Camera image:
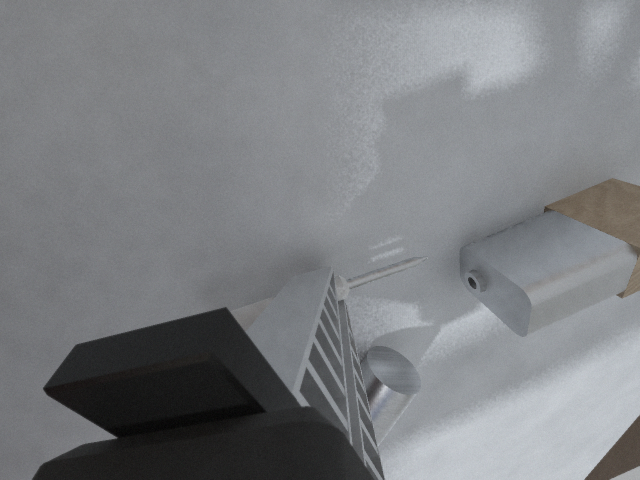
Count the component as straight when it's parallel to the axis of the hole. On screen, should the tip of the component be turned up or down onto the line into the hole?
up

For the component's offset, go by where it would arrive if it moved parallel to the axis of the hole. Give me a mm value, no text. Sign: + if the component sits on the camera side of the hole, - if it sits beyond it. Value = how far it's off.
18.2

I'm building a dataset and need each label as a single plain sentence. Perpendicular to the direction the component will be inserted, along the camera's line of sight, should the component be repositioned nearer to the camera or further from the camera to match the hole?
It should be repositioned further from the camera.

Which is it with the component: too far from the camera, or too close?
Too close to the camera, 18.2 mm.

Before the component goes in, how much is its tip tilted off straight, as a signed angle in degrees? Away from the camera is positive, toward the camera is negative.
+3°

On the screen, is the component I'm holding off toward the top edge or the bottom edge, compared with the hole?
top
